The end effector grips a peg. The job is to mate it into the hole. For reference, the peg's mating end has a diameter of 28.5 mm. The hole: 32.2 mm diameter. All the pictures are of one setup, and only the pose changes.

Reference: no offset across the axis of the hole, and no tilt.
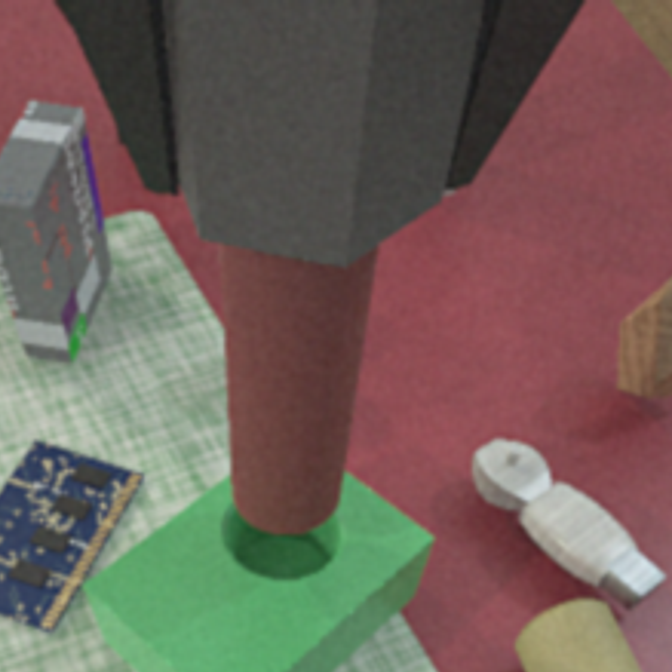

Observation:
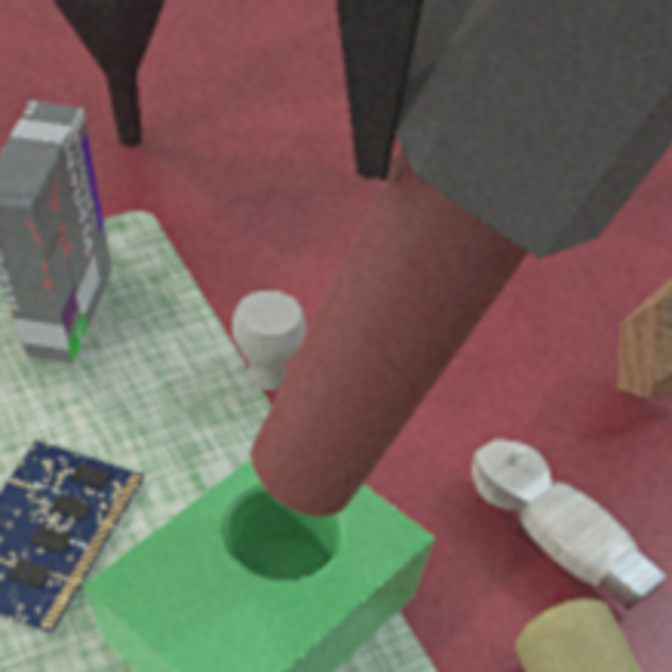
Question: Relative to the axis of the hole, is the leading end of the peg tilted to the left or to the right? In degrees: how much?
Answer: left, 22°
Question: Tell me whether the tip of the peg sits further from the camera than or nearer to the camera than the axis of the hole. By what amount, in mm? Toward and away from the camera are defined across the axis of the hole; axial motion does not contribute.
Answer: further, 1 mm

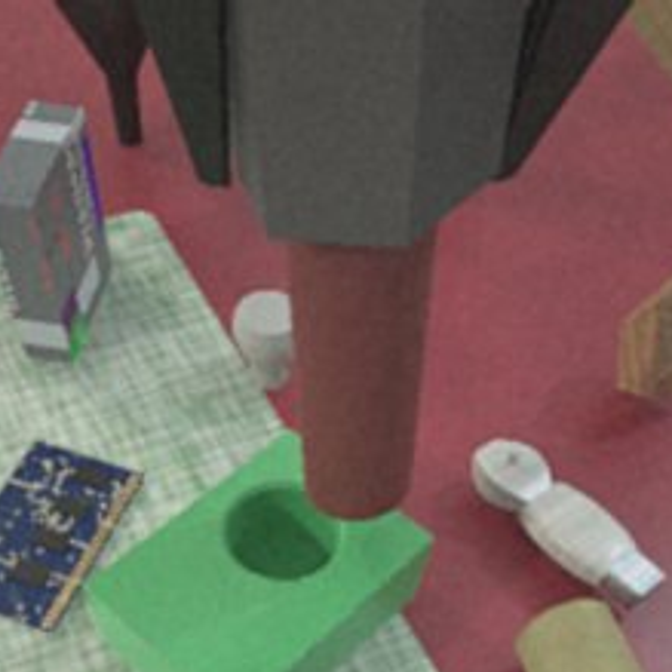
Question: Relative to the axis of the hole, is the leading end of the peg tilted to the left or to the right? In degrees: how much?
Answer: right, 7°
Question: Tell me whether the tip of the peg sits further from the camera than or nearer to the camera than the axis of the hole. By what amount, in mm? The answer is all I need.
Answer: further, 8 mm

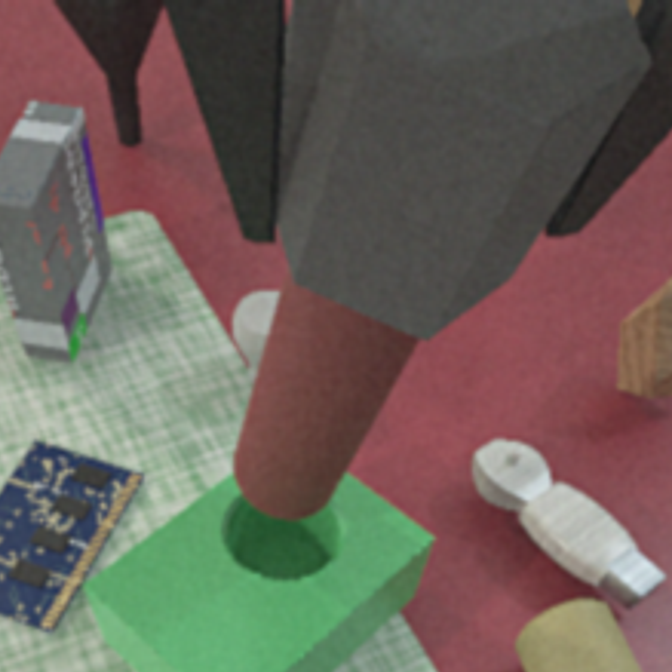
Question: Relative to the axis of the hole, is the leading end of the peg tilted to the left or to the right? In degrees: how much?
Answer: left, 12°
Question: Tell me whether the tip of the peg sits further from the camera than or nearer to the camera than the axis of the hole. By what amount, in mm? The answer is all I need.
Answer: further, 8 mm

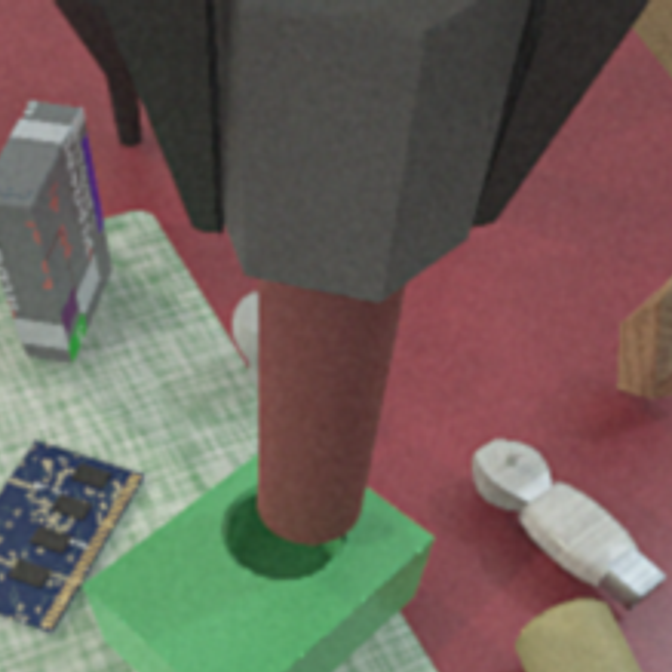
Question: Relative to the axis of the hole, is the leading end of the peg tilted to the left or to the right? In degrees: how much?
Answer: 0°
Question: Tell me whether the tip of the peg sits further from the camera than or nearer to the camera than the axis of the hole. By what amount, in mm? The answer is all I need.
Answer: further, 4 mm

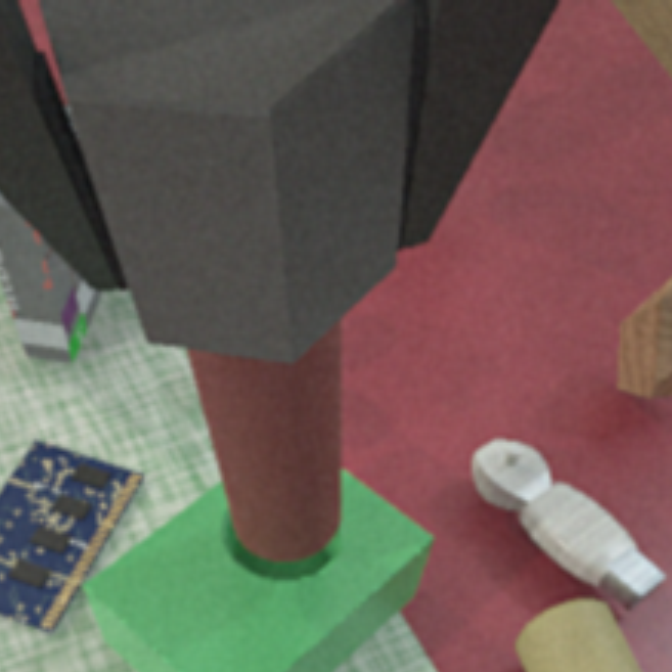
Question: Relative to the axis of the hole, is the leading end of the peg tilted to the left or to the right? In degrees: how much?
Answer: right, 6°
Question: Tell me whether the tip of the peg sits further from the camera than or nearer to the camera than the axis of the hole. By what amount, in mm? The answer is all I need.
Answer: nearer, 6 mm

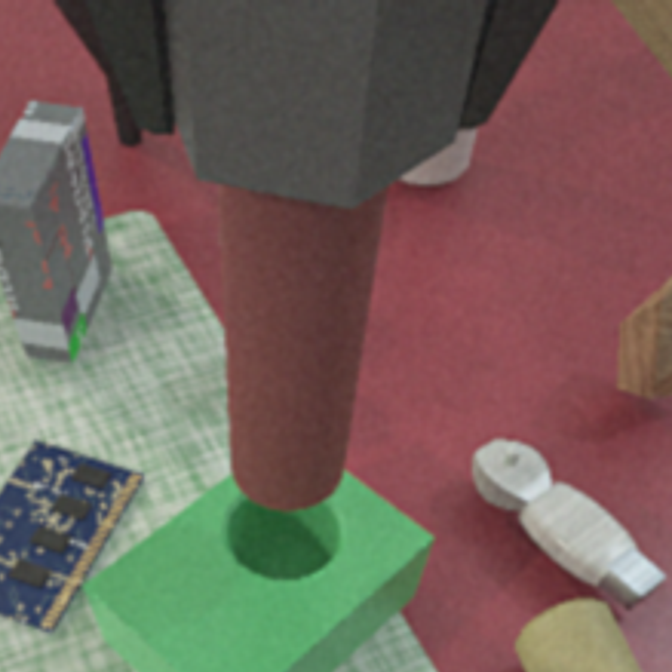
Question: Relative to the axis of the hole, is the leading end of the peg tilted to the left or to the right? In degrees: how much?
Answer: 0°
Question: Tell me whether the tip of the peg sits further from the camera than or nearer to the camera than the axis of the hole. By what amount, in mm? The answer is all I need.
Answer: further, 1 mm

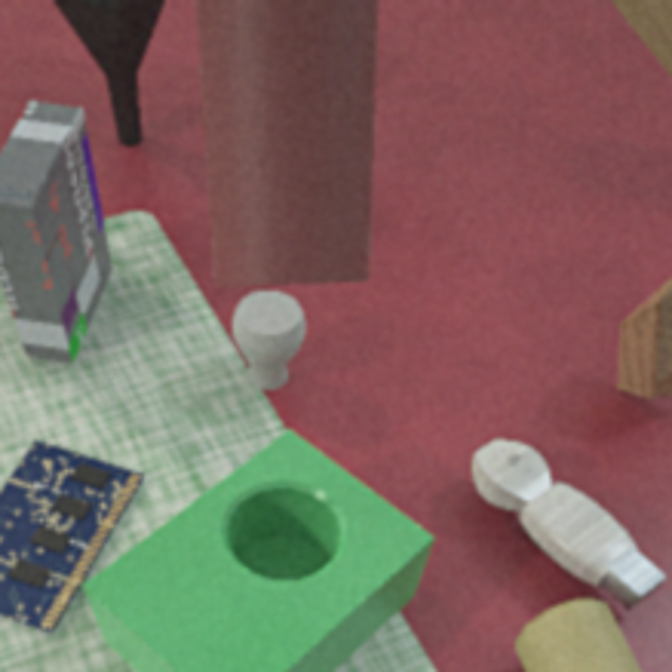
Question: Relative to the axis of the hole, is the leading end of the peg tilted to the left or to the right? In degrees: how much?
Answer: right, 4°
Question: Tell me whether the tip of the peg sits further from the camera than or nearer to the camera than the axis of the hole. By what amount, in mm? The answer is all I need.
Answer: nearer, 3 mm
